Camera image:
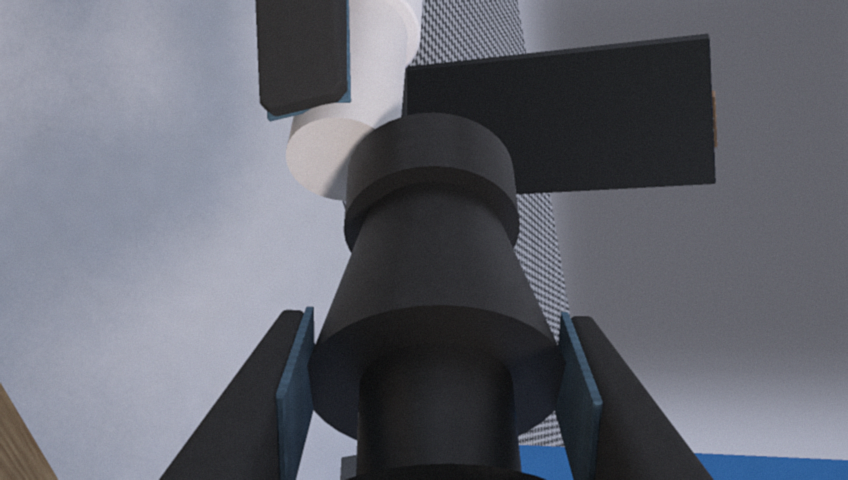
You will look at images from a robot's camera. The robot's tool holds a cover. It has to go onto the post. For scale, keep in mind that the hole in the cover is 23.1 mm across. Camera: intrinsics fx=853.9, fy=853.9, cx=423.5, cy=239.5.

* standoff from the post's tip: 0.9 mm
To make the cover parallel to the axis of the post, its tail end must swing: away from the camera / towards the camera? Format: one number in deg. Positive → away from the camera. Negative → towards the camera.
1
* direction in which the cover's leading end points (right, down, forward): [-0.01, -0.73, 0.68]
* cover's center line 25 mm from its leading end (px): (432, 275)
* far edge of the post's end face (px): (339, 200)
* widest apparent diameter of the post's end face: 111 px
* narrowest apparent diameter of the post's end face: 82 px
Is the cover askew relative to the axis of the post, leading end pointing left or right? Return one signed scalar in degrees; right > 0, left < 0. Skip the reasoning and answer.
-3
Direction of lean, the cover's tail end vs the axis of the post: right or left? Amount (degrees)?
3 degrees right
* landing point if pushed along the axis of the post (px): (430, 174)
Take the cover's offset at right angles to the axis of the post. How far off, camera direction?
1.1 mm too far from the camera.
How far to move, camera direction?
1.1 mm toward the camera.
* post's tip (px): (341, 161)
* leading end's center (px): (430, 177)
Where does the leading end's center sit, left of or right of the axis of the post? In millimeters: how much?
17.3 mm right
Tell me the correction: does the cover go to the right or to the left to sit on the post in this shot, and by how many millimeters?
To the left, 17.3 millimeters
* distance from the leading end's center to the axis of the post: 17.3 mm
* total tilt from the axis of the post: 3 degrees
